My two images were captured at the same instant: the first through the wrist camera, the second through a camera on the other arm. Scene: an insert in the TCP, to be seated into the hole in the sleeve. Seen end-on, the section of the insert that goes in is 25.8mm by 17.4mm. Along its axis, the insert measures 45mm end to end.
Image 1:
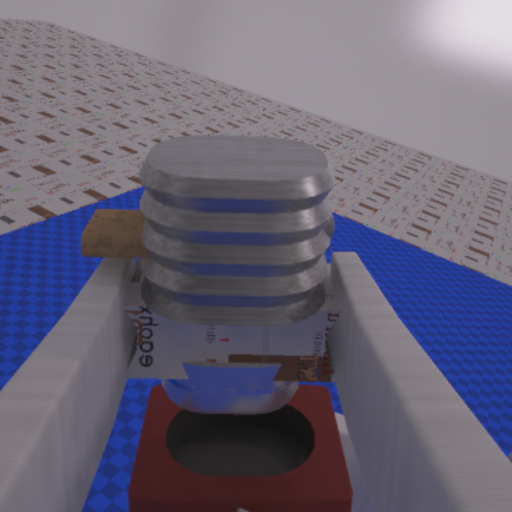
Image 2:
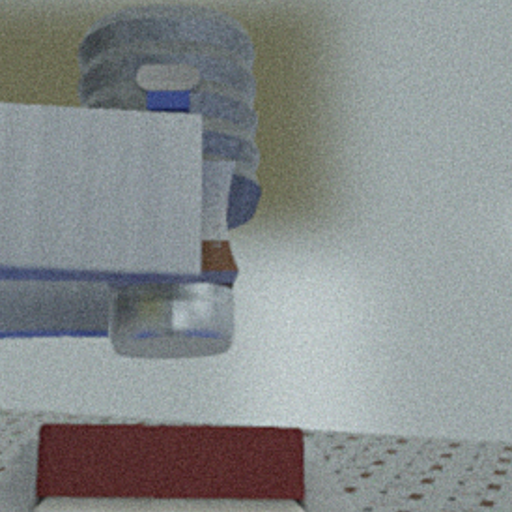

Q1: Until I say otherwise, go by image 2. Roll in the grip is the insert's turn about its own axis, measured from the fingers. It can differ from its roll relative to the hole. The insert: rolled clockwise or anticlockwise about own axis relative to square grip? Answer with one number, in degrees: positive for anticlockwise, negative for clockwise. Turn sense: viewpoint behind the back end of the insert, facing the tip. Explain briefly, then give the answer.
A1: Across its tip, its midline runs from [113, 350] to [230, 347]
Square in the fingers, that would run from [113, 350] to [230, 347]
So it's rolled about 0°
=> 0
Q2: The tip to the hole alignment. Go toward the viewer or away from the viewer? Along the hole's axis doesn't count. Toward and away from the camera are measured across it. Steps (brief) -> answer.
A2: Image 2: tip at [172, 349], hole at [171, 431]
Image 1: tip at [230, 382], hole at [240, 433]
Let g be the gap along the axis, d the offset away from image 2's camera, and s the offset to the right in image 2
s ≈ -0.1 mm
In image 2 it looks 11.4 mm out along the axis: 1.0 g - 0.04 d = 11.4
In image 1 it looks -2.2 mm across the axis (right is positive): -1.0 d - 0.02 s = -2.2
Solving: g = 11.5 mm, d = 2.2 mm
=> toward
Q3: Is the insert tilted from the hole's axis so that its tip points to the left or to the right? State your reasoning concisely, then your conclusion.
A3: Tip at [172, 349]
30 mm back along its center line: [168, 149]
If it were straight, that would be at [175, 150]
The difference has a component of 7.5 px to the left
At about 6.65 px/mm, that's 7.5 / 6.65 = 1.1 mm
Its back end leans asin(1.1 / 30) = 2° that way, so its tip points to the right
=> right
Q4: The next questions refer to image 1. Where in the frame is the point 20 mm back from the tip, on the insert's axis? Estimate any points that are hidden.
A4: [233, 287]
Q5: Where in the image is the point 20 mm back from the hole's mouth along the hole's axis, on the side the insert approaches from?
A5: [242, 342]
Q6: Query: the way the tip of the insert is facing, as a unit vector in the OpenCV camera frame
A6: [-0.04, 0.96, 0.27]
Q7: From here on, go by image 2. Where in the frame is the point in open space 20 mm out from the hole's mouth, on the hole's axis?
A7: [173, 286]
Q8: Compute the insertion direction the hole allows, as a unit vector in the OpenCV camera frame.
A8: [-0.01, 0.97, -0.24]
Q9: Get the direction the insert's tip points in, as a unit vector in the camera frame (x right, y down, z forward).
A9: [0.03, 0.97, -0.23]
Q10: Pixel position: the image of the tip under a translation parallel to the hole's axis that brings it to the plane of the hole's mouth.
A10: [170, 432]
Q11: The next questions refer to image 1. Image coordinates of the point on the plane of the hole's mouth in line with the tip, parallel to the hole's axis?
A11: [229, 434]
